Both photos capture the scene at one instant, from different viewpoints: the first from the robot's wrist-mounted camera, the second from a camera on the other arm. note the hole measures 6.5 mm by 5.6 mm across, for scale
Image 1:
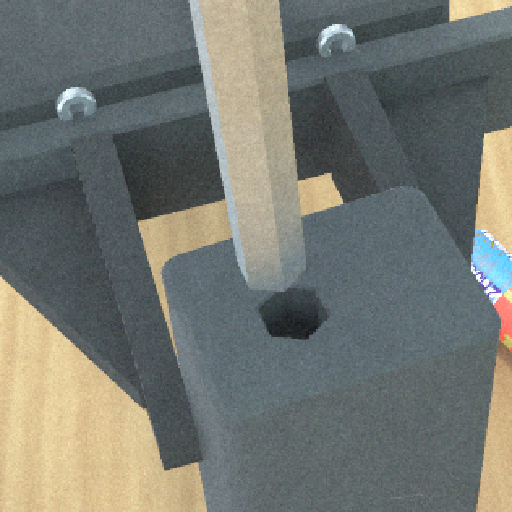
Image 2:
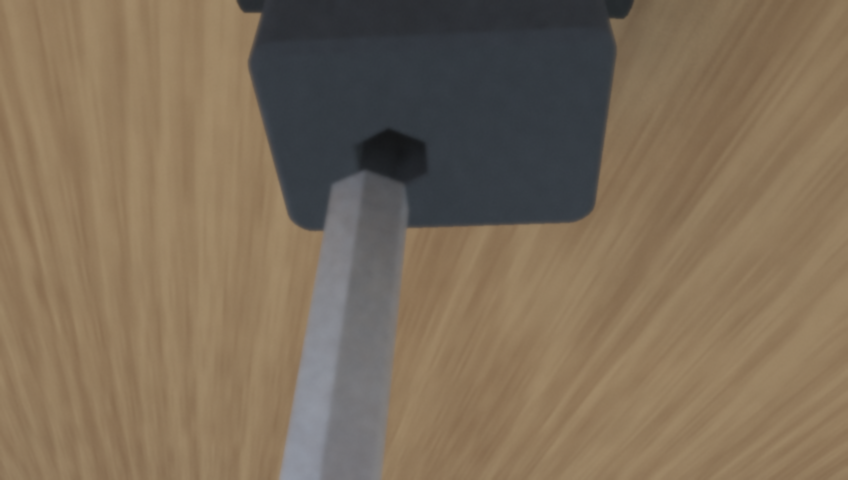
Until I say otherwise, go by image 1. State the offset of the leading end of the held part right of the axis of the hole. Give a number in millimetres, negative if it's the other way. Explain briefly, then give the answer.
Tip at (272, 266), hole at (293, 311)
Gap along the axis ≈ 5.3 mm
Pushed straight in, it lands at (275, 303)
Its miss has a component of 17.2 px left
Scale that way ≈ 11.06 px/mm
Offset = 17.2 / 11.06 = 1.6 mm
=> -1.6
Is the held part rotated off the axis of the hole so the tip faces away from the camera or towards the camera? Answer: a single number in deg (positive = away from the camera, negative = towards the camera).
7
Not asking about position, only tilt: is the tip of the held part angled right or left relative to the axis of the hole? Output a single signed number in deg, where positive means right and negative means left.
2
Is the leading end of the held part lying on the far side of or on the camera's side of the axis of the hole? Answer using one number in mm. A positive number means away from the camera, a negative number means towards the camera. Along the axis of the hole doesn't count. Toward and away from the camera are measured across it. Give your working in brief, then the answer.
Image 1: tip at (272, 266), hole at (293, 311)
Image 2: tip at (371, 193), hole at (391, 160)
Let g be the gap along the axis, d the offset away from image 1's camera, and s the offset to the right in image 1
s ≈ -1.6 mm
In image 1 it looks 4.0 mm out along the axis: 0.61 g + 0.79 d + 0.01 s = 4.0
In image 2 it looks 2.6 mm out along the axis: 0.67 g - 0.74 d + 0.11 s = 2.6
Solving: g = 5.3 mm, d = 1.0 mm
=> 1.0
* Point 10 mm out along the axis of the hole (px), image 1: (288, 238)
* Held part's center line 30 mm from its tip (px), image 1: (237, 30)
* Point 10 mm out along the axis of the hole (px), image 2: (386, 253)
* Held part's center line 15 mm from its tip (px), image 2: (346, 375)
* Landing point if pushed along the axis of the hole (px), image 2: (375, 147)
